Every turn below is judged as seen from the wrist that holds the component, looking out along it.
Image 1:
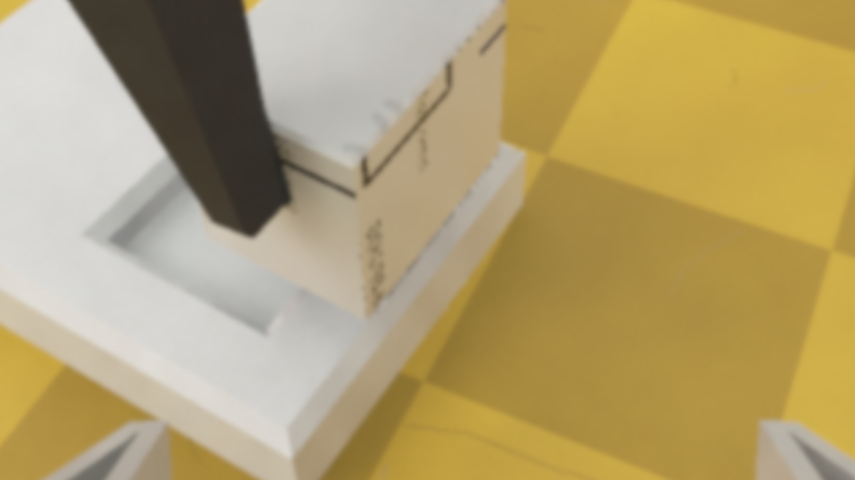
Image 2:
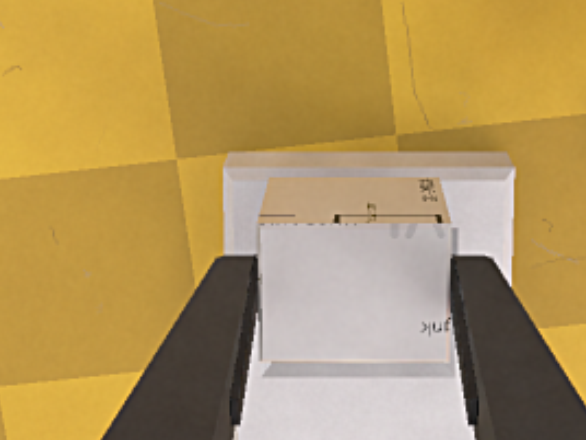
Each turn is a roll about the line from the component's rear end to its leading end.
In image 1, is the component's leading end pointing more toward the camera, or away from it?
Away
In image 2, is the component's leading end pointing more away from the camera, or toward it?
Away
